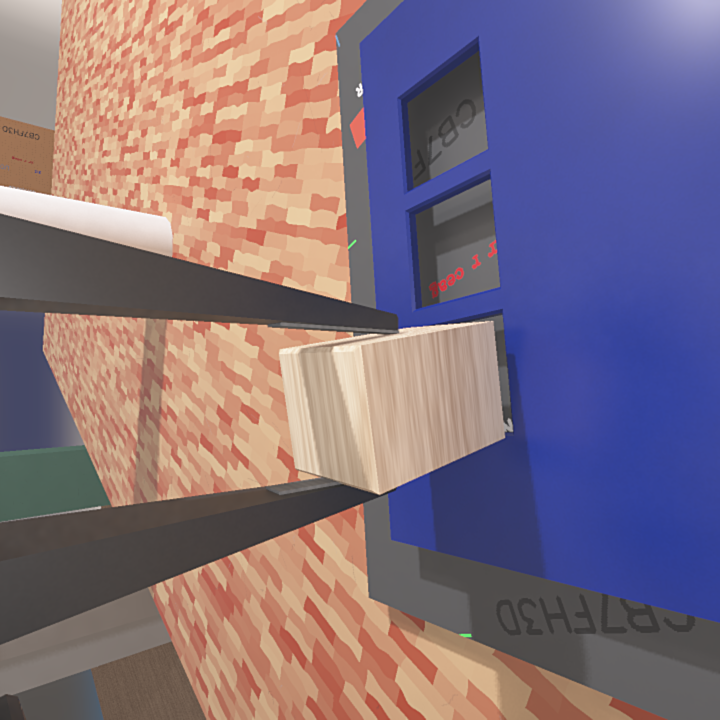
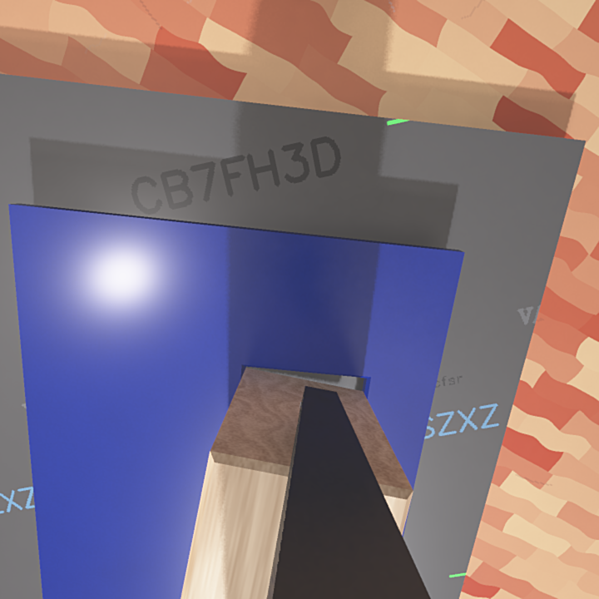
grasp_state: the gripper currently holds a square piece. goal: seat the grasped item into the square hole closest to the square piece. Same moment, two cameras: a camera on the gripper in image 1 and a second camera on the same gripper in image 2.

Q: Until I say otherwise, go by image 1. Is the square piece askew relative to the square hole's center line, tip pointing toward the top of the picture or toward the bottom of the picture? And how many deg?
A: Up, 10°
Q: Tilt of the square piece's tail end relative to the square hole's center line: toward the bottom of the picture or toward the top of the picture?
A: Down
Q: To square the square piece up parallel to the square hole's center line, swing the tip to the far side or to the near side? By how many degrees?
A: Near side, 1°
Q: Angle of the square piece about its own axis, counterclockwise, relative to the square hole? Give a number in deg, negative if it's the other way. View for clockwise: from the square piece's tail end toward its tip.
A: -6
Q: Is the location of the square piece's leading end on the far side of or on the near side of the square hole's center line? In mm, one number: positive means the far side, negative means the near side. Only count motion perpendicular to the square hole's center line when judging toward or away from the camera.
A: -2.3
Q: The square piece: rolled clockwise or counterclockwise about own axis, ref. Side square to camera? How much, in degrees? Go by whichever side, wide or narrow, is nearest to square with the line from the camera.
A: Clockwise, 14°
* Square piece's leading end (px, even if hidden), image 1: (454, 378)
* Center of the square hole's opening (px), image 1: (458, 377)
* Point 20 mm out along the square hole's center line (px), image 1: (416, 377)
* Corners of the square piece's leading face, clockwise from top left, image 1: (412, 330), (492, 324), (503, 432), (423, 422)
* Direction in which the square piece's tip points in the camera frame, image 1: [0.75, -0.16, 0.64]
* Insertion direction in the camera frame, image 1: [0.78, 0.01, 0.63]
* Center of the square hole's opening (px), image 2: (299, 427)
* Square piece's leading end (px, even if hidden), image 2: (292, 434)
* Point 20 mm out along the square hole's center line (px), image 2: (299, 470)
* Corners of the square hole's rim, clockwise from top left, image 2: (244, 367), (367, 379), (350, 482), (237, 472)
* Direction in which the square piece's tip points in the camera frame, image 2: [-0.01, -0.11, 0.99]
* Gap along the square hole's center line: 4.7 mm
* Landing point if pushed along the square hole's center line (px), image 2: (292, 425)
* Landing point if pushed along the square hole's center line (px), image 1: (464, 378)
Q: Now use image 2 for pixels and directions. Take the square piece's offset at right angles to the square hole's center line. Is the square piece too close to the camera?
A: Yes.
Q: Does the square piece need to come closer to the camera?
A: No.
